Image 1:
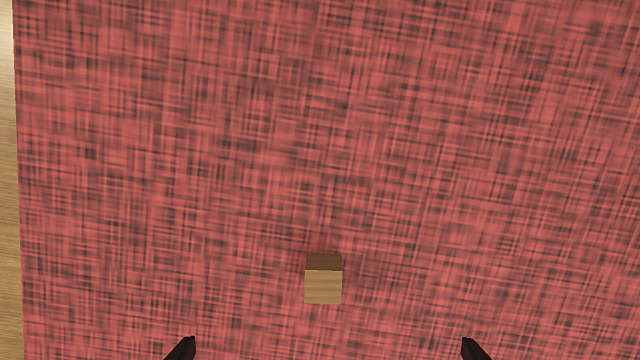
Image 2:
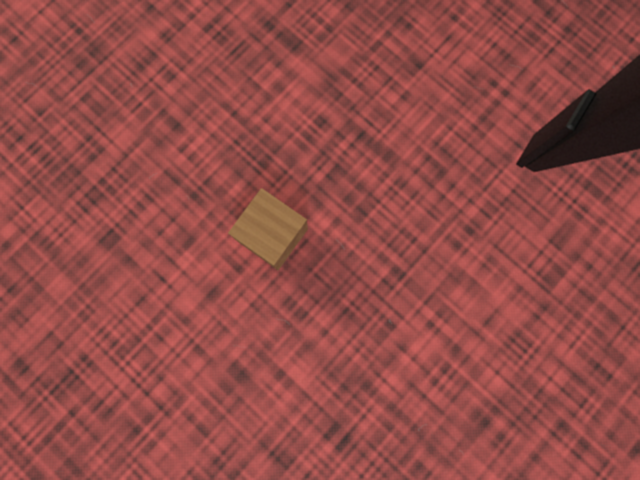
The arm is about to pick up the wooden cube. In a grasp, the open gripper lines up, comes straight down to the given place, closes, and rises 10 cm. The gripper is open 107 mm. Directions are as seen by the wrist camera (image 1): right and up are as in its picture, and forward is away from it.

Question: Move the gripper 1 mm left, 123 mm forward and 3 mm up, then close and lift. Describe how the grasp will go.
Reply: It's held firmly, and lifts cleanly.
